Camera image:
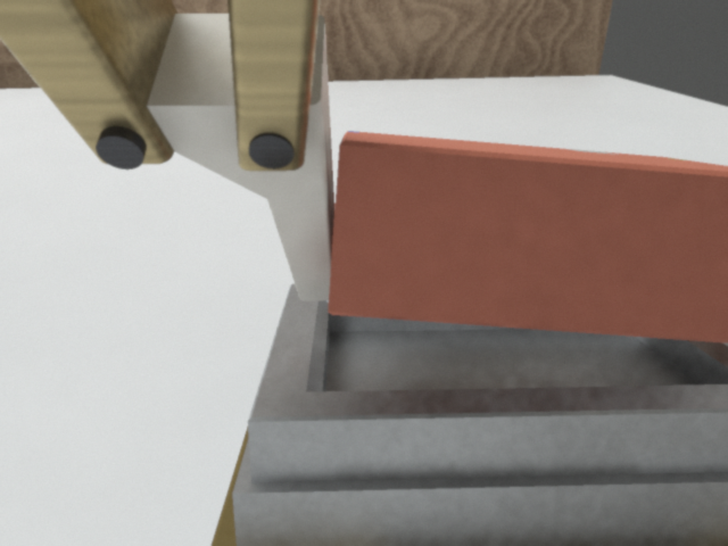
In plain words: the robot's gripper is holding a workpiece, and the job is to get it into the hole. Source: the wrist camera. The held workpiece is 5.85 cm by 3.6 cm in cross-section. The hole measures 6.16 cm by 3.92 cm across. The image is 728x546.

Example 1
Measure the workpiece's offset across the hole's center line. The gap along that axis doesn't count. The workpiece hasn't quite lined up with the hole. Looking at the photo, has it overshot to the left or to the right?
It has overshot to the right.

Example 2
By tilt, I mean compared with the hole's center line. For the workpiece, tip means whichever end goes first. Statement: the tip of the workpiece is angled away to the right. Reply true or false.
false

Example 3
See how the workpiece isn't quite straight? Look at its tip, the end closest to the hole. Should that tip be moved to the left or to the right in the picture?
Right

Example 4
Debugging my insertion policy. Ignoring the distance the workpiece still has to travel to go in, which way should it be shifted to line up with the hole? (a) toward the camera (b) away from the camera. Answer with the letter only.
b

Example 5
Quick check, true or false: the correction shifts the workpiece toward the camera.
False

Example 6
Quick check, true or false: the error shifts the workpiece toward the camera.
True
